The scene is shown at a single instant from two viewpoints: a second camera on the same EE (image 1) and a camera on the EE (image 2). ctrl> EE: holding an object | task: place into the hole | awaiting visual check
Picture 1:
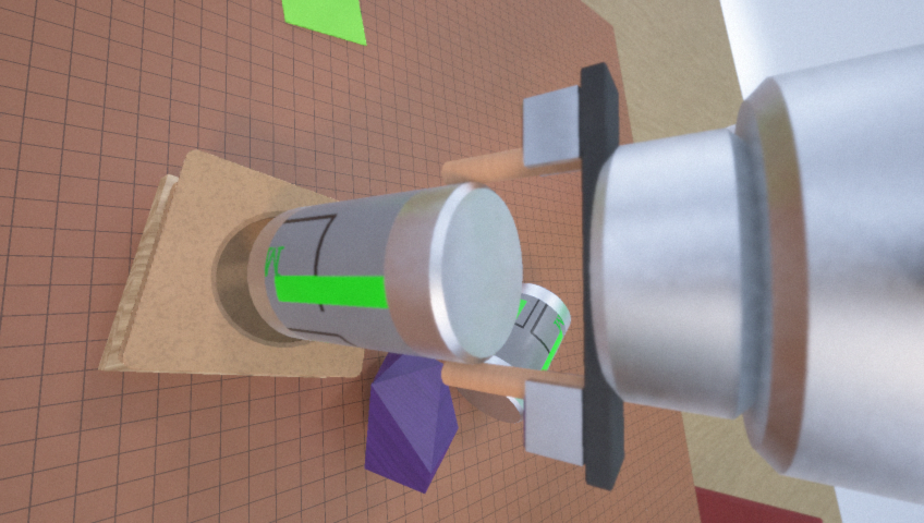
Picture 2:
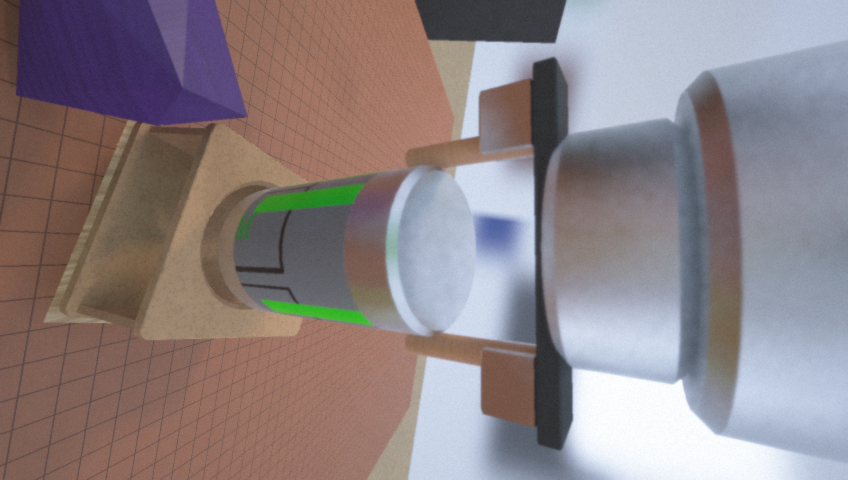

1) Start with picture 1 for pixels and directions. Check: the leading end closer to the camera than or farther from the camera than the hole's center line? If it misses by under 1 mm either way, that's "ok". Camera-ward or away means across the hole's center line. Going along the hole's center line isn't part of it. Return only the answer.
farther

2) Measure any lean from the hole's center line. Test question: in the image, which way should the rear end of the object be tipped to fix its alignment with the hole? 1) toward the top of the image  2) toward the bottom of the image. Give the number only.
1

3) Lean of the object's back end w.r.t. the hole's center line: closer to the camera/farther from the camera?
farther
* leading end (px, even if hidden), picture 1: [310, 272]
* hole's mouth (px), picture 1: [292, 277]
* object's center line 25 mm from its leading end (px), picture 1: [353, 272]
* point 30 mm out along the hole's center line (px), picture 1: [321, 267]
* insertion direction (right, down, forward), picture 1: [-0.69, 0.16, 0.70]
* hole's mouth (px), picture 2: [260, 245]
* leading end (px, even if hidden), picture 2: [278, 250]
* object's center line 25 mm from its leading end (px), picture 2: [317, 250]
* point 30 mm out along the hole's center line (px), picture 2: [315, 254]
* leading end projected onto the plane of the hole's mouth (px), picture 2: [255, 246]
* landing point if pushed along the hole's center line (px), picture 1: [299, 276]

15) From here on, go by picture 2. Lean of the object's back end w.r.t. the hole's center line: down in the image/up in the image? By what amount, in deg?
5.9 deg up

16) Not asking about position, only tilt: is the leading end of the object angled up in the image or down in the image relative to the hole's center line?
down
